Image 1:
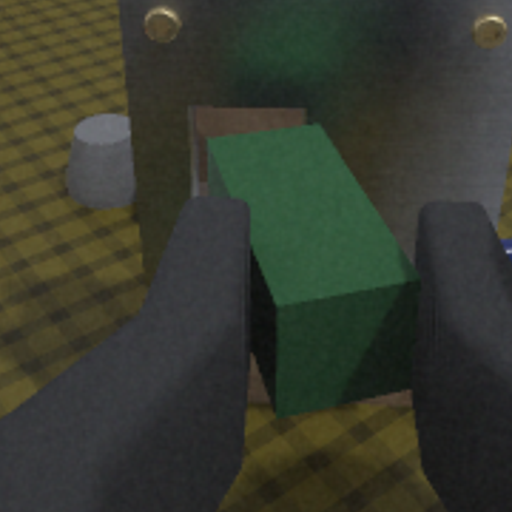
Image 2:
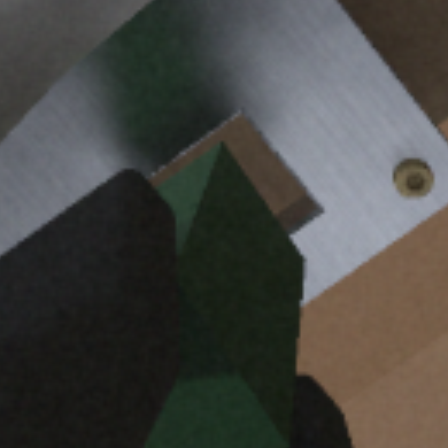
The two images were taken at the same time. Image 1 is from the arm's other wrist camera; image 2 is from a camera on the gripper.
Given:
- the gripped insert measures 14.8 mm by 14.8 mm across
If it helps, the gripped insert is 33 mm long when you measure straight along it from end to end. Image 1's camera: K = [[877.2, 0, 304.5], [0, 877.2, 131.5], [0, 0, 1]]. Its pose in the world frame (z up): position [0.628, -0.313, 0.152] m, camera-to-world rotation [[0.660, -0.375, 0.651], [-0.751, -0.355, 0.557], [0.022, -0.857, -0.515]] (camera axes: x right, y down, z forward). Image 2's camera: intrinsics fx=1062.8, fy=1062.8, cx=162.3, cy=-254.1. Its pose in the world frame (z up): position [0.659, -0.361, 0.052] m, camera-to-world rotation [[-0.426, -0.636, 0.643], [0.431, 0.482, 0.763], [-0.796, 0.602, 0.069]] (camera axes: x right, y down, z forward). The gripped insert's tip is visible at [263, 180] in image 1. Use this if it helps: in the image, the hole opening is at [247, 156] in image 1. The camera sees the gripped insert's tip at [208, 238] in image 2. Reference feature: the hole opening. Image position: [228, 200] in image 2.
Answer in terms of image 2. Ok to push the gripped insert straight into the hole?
Not yet. Tilt the gripped insert's back end 10 deg right and 14 deg away from the camera, pivoting on its tip. Move the gripped insert 2.8 mm right and 1.4 mm away from the camera. Then slide it straight in.
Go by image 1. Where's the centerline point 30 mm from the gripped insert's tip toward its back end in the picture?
[337, 330]
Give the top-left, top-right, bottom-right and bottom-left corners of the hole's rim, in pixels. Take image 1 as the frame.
[191, 108], [302, 111], [300, 201], [196, 199]
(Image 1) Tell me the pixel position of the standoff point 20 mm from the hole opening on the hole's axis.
[238, 245]
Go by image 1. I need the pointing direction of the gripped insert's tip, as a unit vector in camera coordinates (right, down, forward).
[-0.29, -0.47, 0.83]
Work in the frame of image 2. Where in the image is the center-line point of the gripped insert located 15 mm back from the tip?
[187, 302]
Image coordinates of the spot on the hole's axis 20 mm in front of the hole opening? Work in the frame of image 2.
[248, 321]
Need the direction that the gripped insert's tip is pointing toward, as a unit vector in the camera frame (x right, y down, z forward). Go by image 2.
[0.17, 0.06, 0.98]
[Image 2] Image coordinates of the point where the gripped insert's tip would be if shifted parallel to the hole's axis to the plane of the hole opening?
[202, 193]
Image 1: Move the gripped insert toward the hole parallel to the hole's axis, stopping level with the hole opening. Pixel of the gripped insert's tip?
[266, 146]
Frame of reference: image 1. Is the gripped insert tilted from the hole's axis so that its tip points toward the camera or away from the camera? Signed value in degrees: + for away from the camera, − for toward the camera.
3
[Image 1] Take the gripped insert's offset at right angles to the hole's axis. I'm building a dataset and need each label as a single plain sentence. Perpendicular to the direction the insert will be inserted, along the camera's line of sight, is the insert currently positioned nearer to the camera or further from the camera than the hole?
It is positioned nearer to the camera.
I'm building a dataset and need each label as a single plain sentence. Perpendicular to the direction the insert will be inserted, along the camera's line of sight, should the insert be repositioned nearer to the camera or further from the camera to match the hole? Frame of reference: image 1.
It should be repositioned further from the camera.
